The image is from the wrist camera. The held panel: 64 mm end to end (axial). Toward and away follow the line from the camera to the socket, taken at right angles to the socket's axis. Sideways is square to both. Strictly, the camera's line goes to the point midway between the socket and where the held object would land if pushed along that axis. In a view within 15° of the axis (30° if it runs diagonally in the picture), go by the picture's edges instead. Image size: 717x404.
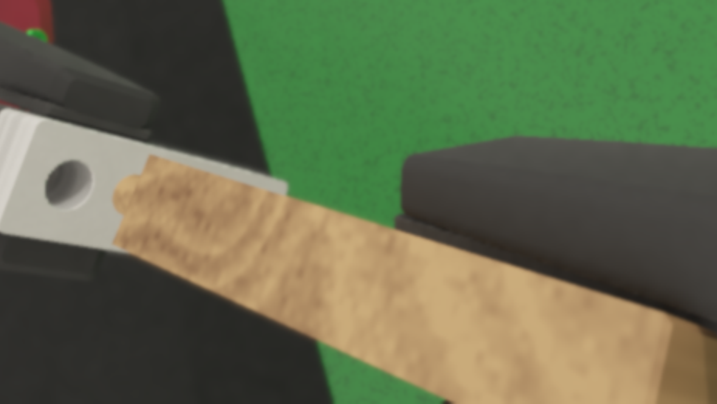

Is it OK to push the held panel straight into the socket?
Not yet. Turn the held panel 4° anticlockwise, as seen from its back end. Then slide it straight in.
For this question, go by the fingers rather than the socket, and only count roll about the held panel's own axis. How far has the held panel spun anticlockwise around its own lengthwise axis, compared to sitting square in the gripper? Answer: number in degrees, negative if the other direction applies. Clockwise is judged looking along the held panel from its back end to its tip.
-23
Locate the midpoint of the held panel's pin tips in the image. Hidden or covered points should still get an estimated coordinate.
[219, 221]
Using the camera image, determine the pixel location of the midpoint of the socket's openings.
[161, 204]
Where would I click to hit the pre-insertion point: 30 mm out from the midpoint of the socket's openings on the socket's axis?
[322, 264]
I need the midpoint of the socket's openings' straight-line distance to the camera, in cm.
11.9 cm
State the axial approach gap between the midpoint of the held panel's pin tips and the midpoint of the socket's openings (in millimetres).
11.5
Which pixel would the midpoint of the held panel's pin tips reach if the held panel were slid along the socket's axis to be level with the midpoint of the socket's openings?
[165, 201]
